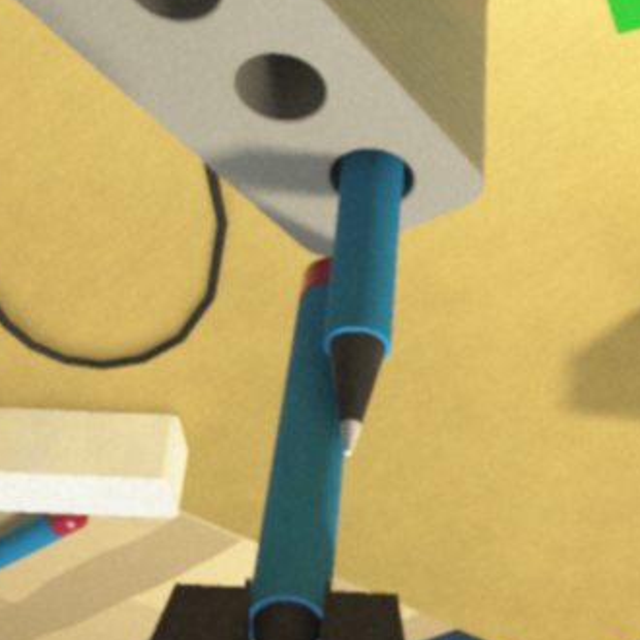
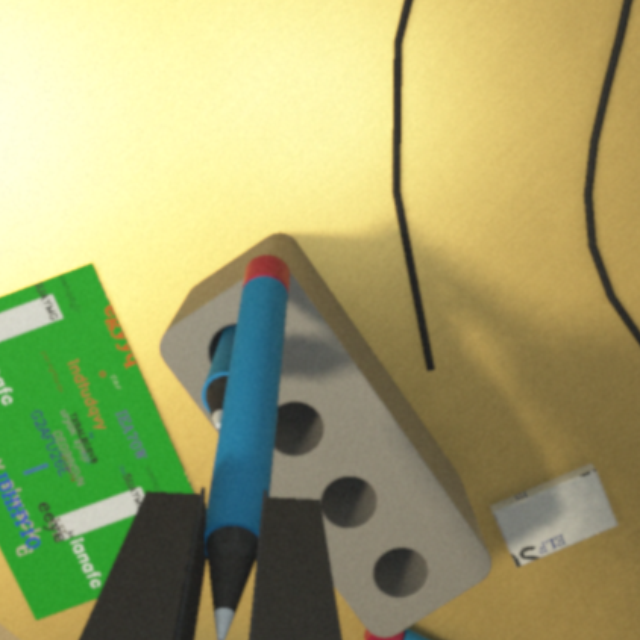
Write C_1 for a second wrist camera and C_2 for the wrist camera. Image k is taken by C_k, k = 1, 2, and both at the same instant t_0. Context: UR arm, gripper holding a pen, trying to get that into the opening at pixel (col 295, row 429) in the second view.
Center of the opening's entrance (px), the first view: (280,89)
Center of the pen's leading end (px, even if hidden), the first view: (331,278)
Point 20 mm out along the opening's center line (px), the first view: (263,201)
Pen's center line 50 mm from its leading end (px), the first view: (304,485)
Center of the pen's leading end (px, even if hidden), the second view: (268,271)
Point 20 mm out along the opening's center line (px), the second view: (293,463)
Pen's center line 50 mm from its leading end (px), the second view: (247,434)
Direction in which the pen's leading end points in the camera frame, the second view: [-0.02, -0.57, 0.82]
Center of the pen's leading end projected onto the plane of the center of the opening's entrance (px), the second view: (268,267)
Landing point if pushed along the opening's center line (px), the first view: (334,256)
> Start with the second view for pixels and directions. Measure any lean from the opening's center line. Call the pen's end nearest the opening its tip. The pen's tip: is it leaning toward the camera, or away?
toward
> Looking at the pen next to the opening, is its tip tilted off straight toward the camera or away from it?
Its tip is tilted off toward the camera.
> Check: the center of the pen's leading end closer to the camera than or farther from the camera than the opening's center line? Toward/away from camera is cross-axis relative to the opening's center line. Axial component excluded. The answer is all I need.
Closer
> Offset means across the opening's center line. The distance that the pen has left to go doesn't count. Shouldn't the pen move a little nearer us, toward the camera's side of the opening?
No
